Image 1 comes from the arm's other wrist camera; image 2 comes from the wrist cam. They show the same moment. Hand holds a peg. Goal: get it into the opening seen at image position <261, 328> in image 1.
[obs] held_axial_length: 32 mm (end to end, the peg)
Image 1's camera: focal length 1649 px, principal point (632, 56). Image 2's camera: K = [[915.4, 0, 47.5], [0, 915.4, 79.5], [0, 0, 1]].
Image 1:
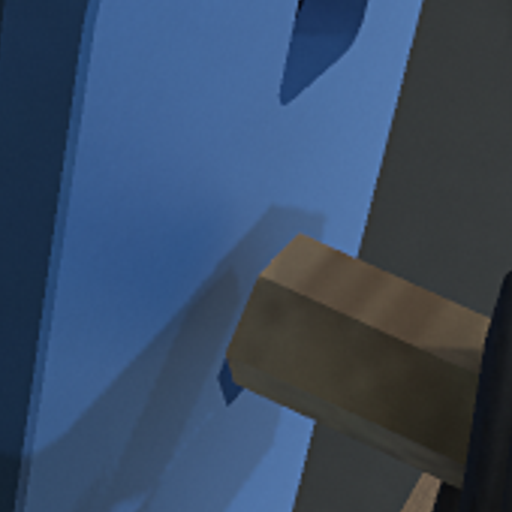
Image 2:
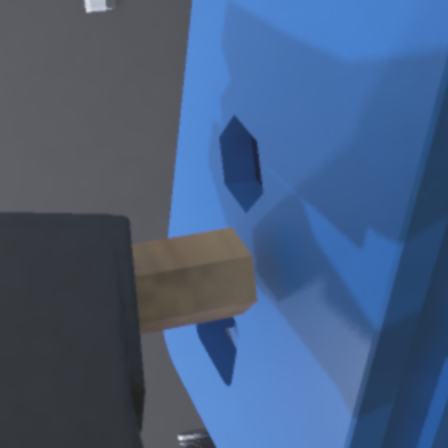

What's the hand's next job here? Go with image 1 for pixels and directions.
Move the peg 1.5 mm down in the image and 13.4 mm away from the camera. Then push it straight in.

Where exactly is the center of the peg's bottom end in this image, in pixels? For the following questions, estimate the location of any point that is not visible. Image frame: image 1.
(266, 307)

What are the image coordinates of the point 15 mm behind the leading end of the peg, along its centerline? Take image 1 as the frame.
(459, 396)

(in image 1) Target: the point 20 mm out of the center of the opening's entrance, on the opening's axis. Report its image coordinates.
(493, 434)

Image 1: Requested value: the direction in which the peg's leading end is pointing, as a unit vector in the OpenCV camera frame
[-0.91, -0.39, 0.13]

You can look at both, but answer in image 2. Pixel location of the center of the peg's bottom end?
(237, 270)

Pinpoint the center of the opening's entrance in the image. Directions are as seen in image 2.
(240, 164)

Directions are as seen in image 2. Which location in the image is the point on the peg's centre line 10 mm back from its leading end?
(165, 284)

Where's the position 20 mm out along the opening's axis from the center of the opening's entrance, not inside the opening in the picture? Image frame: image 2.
(96, 186)

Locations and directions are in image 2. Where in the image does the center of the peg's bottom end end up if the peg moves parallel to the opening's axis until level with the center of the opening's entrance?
(261, 266)

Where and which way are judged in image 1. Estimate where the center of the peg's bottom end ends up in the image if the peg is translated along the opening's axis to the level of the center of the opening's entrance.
(223, 288)
